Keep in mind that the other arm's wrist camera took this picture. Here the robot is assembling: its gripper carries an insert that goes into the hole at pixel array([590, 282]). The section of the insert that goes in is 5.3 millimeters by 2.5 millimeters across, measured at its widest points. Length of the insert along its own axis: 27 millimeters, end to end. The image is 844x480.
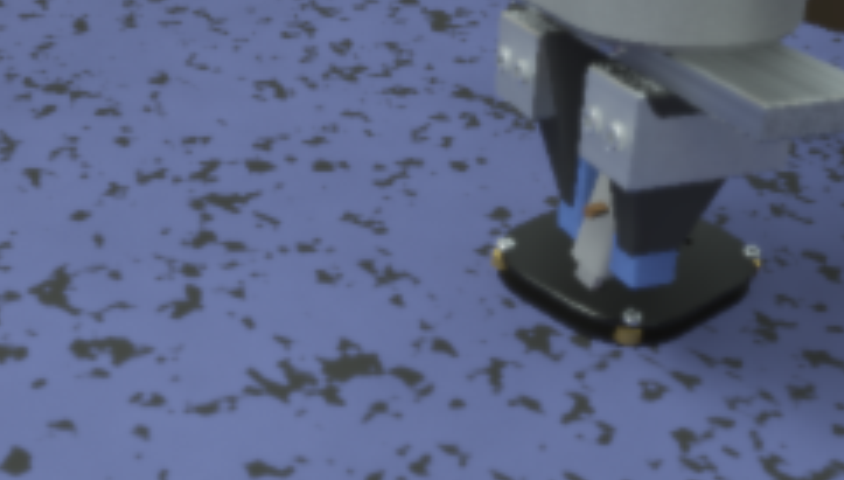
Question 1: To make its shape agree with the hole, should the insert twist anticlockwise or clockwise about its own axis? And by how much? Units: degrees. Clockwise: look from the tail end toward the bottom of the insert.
Can't tell exactly from this view: somewhere between 25° clockwise and 36° anticlockwise. A closer look or another angle would help.

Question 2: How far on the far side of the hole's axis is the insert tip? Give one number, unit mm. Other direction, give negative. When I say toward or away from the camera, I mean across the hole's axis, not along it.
-18.3

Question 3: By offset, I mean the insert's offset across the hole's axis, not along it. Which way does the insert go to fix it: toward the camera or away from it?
Away from the camera, 18.3 mm.

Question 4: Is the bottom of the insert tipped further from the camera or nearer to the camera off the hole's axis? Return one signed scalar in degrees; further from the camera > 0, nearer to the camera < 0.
+4

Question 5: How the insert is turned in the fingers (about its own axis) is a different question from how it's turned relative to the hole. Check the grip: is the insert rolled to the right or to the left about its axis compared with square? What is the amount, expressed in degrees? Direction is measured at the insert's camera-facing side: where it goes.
Hard to tell from this view: probably between 25° left and 36° right. I'd look again from closer, or from another side.

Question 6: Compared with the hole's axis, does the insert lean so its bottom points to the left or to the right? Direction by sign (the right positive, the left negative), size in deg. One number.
-6

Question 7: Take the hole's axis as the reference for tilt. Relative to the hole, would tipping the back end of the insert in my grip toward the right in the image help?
No
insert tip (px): (587, 281)
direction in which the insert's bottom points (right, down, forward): [-0.12, 0.75, 0.65]
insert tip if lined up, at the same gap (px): (601, 238)
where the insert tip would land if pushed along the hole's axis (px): (576, 326)
